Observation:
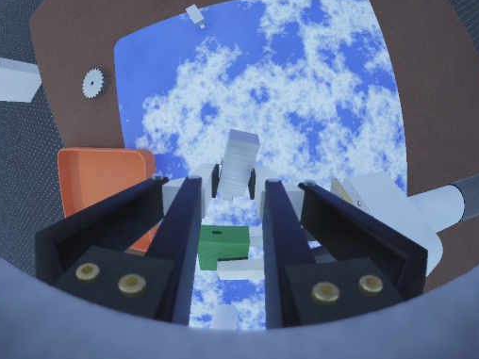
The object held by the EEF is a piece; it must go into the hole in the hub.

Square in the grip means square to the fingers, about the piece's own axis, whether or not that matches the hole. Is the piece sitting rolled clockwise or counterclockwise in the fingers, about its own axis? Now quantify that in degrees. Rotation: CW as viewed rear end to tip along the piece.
Unclear from this view: somewhere between 27.0° clockwise and 8.0° counterclockwise. I'd look again from closer, or from another side.
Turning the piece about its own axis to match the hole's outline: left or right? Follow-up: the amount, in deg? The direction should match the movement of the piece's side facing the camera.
Unclear from this view: probably between 23.0° left and 11.0° right. I'd look again from closer, or from another side.
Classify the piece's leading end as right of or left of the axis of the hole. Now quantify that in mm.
right, 7 mm
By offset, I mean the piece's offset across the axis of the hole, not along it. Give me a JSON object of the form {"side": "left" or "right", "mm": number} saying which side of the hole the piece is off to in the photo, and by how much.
{"side": "right", "mm": 7}
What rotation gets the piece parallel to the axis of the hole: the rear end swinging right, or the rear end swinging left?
left
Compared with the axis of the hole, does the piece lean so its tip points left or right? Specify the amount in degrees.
left, 10.6°
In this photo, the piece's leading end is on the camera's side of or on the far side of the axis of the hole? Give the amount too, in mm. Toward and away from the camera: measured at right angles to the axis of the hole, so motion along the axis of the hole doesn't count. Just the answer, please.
0 mm
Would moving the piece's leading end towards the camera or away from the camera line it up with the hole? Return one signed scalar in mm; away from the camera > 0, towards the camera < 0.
0
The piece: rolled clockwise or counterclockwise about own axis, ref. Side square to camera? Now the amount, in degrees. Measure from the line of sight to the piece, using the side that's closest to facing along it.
Can't tell exactly from this view: somewhere between 17.0° clockwise and 18.0° counterclockwise. A closer look or another angle would help.
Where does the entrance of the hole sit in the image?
(217, 232)
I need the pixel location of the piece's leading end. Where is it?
(227, 200)
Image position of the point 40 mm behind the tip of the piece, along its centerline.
(243, 140)
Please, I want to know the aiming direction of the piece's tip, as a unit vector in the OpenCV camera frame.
[-0.21, 0.84, 0.49]
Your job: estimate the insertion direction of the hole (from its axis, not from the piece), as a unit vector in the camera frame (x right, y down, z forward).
[-0.03, 0.87, 0.50]
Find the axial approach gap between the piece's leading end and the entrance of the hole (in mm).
29 mm
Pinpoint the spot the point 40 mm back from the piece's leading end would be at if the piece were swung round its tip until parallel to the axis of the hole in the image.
(228, 138)
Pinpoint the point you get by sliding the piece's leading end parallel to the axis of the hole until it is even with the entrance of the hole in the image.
(226, 232)
